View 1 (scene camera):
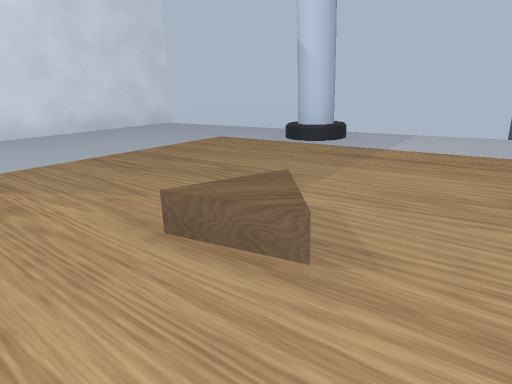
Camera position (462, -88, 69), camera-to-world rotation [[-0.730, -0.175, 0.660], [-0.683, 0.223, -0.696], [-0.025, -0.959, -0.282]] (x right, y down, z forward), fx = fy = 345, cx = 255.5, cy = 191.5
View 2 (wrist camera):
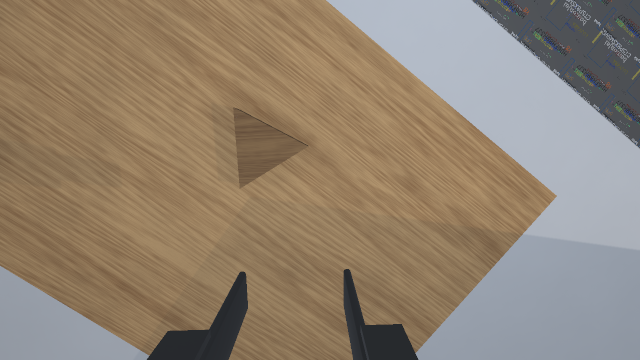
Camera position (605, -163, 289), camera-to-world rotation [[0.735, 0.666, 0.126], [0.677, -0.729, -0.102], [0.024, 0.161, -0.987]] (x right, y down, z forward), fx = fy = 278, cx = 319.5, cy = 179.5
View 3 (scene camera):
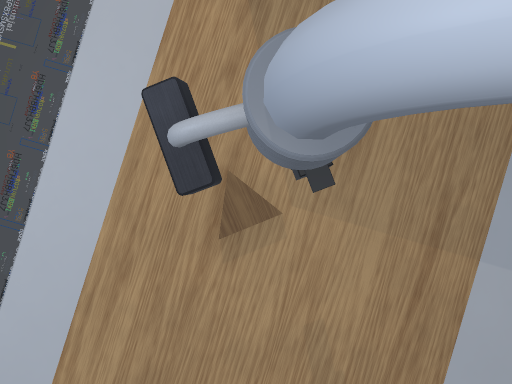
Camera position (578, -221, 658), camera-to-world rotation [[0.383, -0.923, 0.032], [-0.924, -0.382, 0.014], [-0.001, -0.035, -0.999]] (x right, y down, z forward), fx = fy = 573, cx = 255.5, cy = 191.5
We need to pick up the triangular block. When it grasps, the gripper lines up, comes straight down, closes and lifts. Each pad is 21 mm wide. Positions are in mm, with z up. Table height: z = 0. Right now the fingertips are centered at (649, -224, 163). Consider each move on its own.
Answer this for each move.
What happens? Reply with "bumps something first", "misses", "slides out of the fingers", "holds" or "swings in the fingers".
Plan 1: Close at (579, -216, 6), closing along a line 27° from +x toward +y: bumps something first
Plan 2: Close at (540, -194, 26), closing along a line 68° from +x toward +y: misses
